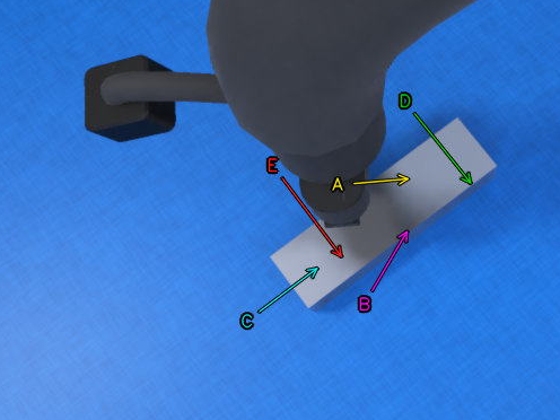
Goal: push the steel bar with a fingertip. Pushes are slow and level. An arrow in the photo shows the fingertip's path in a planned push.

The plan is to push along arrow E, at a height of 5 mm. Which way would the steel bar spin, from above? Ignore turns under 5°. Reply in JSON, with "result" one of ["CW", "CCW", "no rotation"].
{"result": "CCW"}
